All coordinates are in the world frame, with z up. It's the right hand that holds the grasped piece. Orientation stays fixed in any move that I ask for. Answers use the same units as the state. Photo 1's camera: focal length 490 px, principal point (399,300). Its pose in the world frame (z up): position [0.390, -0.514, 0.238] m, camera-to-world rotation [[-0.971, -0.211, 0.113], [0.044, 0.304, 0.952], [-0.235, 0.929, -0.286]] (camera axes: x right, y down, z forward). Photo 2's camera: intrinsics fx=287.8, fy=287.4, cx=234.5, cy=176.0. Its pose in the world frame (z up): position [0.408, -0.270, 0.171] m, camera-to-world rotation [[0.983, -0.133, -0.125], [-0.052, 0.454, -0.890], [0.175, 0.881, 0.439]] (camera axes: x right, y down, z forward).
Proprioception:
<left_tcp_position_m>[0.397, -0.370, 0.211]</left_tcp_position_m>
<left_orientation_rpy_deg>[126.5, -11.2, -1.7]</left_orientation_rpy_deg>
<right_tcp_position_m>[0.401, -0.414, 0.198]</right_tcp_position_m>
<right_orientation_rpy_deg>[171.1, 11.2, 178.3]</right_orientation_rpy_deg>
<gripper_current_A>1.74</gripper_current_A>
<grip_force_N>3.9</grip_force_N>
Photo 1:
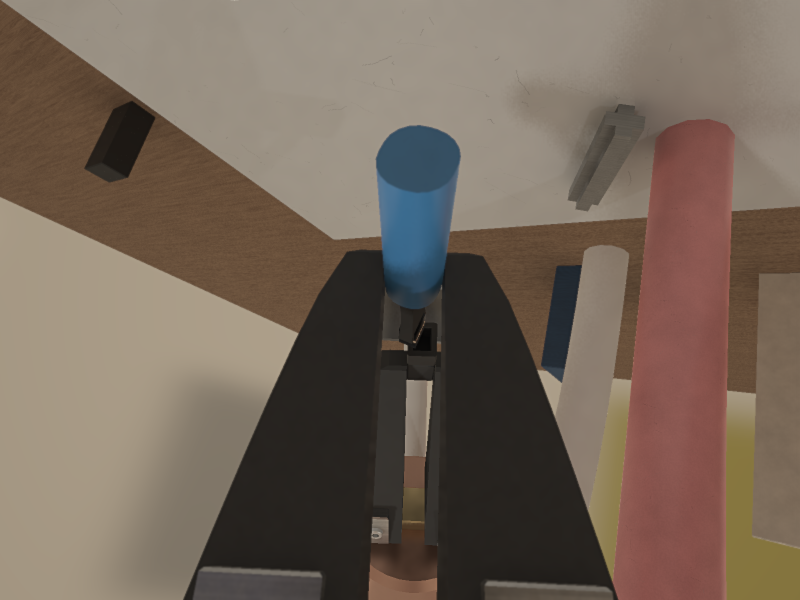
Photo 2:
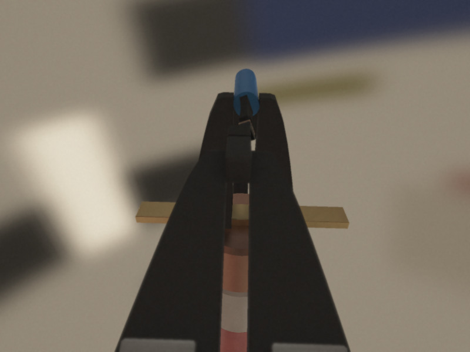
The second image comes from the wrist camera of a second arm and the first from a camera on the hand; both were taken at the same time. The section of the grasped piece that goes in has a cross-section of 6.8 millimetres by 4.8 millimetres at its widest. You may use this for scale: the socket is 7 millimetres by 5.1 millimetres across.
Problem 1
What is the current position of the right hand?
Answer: [0.401, -0.414, 0.198]
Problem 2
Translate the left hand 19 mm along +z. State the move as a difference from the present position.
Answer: [0.000, 0.000, 0.019]
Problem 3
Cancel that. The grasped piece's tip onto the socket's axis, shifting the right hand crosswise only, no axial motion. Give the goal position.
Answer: [0.398, -0.414, 0.197]
